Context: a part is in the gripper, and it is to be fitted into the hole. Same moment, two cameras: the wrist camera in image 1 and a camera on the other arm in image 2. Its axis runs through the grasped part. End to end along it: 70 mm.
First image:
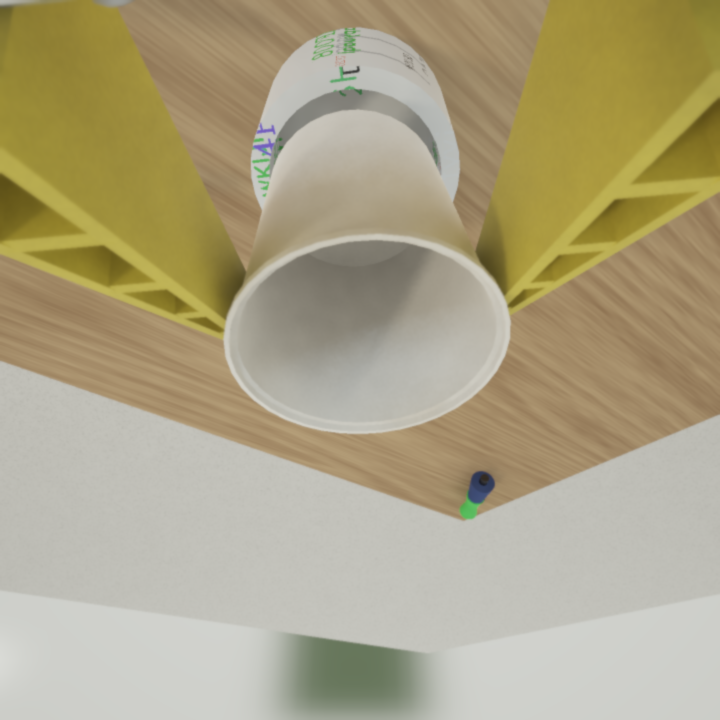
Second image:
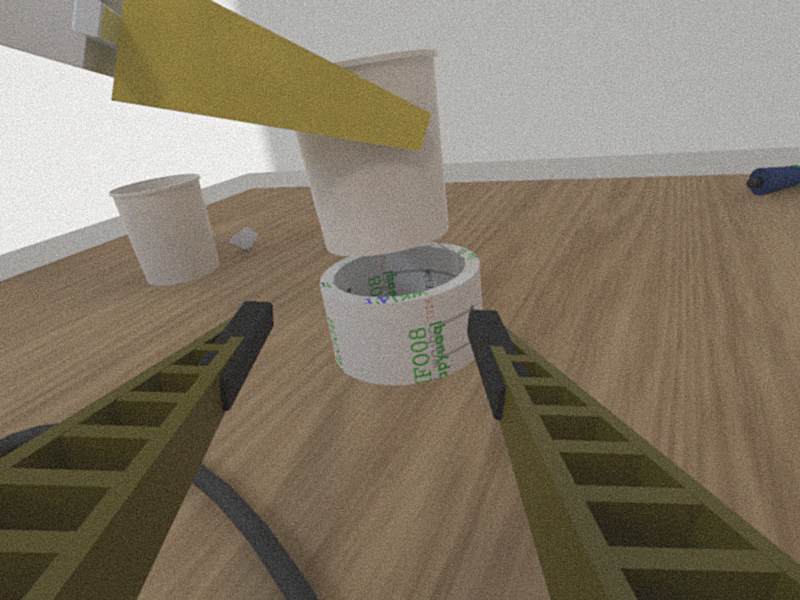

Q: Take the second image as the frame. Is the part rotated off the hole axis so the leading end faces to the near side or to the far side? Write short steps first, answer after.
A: If it were straight, the part would be seen about 73° from end-on
It's seen about 76° from end-on
Its tail end leans 76 - 73 = 3° to the far side, so its leading end points to the near side
So: near side
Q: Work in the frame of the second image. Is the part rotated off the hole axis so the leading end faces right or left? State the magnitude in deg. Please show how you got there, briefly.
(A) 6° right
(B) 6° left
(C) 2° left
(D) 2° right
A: Leading end at (387,235)
50 mm back along its center line: (366,118)
If it were straight, that would be at (369,118)
The difference has a component of 3.6 px left
At about 2.46 px/mm, that's 3.6 / 2.46 = 1.5 mm
Its tail end leans asin(1.5 / 50) = 2° that way, so its leading end points right
So: D
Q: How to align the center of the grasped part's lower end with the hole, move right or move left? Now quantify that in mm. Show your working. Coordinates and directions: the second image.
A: Leading end at (387,235), hole at (398,268)
Gap along the axis ≈ 16.5 mm
Pushed straight in, it lands at (392,270)
Its miss has a component of 6.7 px left
Scale that way ≈ 2.18 px/mm
Offset = 6.7 / 2.18 = 3.1 mm
So: 3.1 mm right
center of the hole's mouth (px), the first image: (355,182)
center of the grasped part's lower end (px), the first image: (354,198)
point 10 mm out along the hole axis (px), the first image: (355,196)
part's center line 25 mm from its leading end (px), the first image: (358,242)
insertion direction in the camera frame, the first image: [0.00, -0.76, 0.65]
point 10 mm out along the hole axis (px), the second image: (396,248)
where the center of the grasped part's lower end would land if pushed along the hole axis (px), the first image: (355,173)
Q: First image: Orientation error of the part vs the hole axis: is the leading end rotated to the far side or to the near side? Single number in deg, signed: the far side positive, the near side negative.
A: 1
